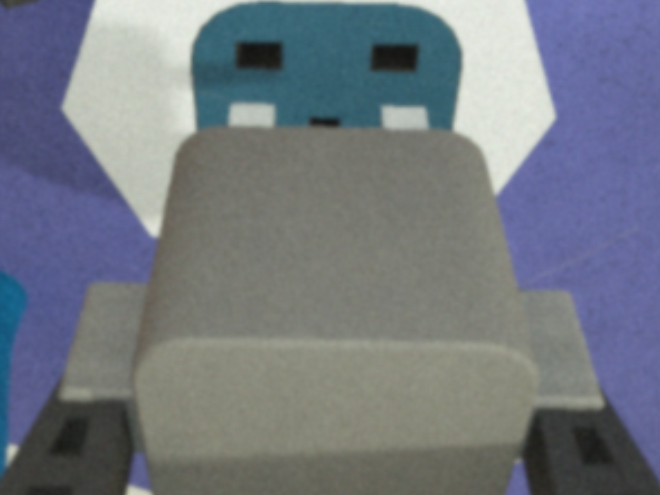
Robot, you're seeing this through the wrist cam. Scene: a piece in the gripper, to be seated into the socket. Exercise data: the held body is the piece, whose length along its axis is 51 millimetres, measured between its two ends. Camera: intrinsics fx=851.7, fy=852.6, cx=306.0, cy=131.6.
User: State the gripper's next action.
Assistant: It's lined up and straight, so slide it straight in.

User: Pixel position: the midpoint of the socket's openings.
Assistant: [325, 104]

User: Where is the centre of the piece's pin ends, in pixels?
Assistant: [325, 163]

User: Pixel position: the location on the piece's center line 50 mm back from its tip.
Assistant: [329, 460]

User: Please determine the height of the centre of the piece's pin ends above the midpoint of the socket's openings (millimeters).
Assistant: 15.6 mm

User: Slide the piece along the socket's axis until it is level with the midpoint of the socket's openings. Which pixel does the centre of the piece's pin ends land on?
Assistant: [325, 104]
